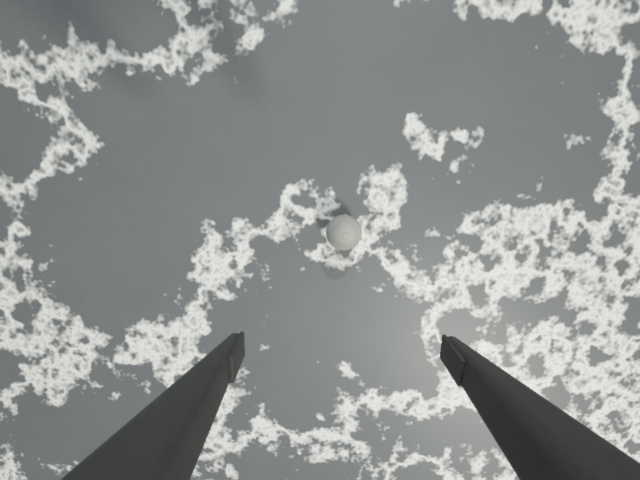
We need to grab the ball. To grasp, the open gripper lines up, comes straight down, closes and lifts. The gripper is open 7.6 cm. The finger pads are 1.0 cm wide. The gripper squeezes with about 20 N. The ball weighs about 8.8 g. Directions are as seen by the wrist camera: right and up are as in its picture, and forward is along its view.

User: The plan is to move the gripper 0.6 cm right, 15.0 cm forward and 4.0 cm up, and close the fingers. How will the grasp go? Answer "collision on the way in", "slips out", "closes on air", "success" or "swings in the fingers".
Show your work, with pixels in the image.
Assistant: Open fingertips: (293, 240) and (381, 241)
Their height above the table: 1.6 cm
Way in: clear.
The fingers overlap it by 1.4 cm from their tips.
Width at the pads: 2.8 cm
Once gripped, the pads press on it about 15° from head-on.
Weight: about 8.8 g
Center of mass: (343, 232), 0.7 cm horizontally from the middle of where it's gripped
The pads can hold that.
Answer: success

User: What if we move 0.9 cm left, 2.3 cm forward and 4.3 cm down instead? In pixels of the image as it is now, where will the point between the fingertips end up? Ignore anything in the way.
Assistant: (320, 420)

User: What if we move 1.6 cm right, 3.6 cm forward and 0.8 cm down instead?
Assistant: (369, 338)

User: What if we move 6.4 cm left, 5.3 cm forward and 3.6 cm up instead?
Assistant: (219, 248)

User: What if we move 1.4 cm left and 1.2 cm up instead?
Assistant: (305, 314)
